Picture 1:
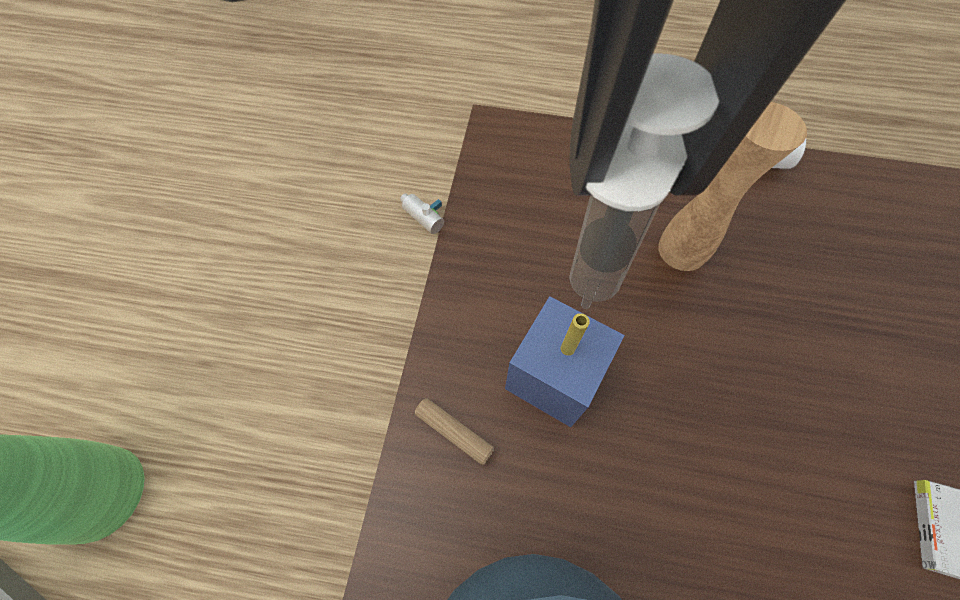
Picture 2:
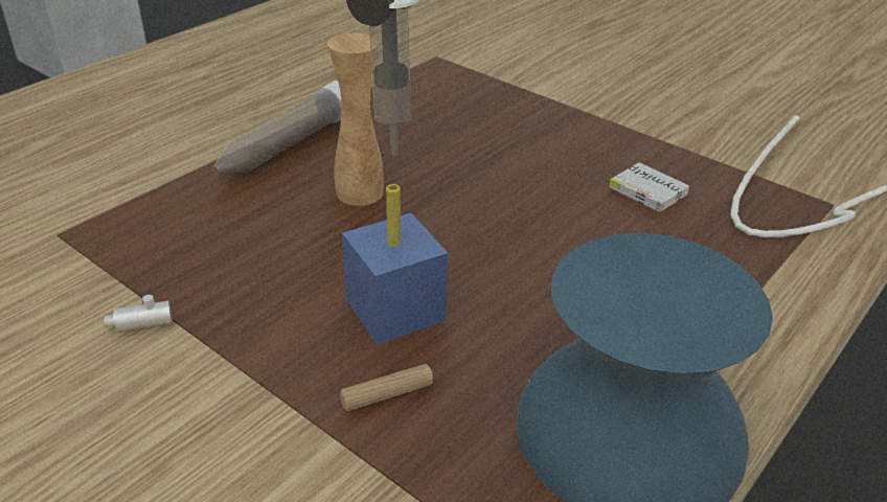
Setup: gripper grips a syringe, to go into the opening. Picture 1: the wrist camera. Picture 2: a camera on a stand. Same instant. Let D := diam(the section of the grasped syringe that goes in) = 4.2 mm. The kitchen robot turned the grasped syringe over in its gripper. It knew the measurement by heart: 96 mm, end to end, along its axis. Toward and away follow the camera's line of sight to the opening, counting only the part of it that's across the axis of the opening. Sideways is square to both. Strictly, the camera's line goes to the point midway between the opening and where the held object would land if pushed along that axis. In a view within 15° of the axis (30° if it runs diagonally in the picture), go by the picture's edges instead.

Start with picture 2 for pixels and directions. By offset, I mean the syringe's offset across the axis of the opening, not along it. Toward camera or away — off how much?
4.1 mm toward the camera.
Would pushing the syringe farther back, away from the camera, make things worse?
No
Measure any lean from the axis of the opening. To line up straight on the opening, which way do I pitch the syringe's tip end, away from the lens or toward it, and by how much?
Toward the lens, 2°
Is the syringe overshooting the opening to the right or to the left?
right
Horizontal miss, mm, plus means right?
1.1 mm
